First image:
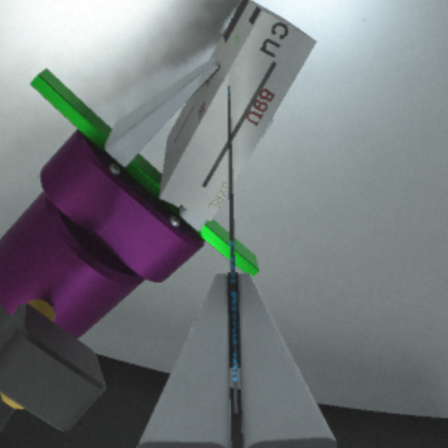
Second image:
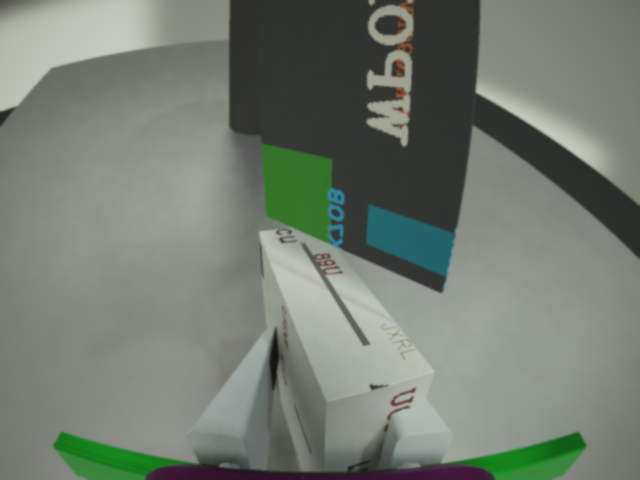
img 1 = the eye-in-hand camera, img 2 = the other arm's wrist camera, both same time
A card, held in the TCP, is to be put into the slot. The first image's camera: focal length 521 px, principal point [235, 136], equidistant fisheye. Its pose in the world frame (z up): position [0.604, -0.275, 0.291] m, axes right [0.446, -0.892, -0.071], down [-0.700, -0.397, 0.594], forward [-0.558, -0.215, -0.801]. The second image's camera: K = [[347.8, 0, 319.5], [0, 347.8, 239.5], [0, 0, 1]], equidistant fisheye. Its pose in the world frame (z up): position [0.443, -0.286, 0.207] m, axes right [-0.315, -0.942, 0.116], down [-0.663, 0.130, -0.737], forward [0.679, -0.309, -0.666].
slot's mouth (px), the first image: [238, 126]
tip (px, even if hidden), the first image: [230, 160]
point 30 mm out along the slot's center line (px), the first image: [245, 157]
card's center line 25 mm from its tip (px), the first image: [231, 194]
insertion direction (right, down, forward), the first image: [-0.08, -0.34, 0.94]
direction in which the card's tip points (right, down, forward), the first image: [-0.02, -0.38, 0.93]
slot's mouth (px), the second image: [327, 282]
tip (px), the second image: [340, 248]
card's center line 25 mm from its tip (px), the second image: [342, 143]
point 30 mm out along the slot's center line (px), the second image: [329, 175]
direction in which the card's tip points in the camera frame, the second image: [0.00, 0.88, 0.48]
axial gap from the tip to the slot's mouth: 14.2 mm
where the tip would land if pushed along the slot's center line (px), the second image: [338, 298]
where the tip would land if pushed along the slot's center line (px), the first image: [227, 145]
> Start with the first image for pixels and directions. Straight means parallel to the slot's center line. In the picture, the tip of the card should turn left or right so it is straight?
left
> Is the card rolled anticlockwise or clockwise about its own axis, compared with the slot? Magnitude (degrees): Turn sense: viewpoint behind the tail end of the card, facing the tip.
30 deg anticlockwise
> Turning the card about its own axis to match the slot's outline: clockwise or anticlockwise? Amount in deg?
30 deg clockwise
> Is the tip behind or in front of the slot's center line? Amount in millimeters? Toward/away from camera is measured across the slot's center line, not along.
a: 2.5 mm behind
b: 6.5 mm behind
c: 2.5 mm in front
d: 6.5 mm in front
b
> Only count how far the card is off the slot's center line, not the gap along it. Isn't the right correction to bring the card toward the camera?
Yes
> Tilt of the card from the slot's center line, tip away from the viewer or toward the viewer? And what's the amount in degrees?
2 deg toward
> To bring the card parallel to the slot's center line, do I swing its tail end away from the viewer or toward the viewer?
toward
